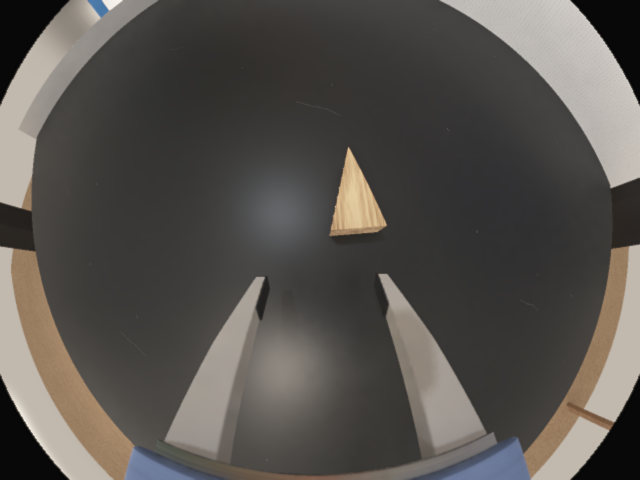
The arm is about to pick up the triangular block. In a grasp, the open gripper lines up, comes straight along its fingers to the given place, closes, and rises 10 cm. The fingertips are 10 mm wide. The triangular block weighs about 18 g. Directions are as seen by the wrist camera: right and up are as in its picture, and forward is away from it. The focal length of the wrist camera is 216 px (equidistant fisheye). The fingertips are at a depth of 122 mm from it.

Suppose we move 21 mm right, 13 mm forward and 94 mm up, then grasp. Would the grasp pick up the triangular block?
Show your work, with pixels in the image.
Open fingertips: (306, 137) and (394, 139)
Their height above the table: 37 mm
Way in: clear.
Between the pads: nothing. They close 13 mm to the side of it.
Answer: No

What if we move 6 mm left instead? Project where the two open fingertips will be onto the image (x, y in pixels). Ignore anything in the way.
(259, 281) and (365, 279)

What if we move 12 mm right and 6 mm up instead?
(289, 273) and (394, 269)
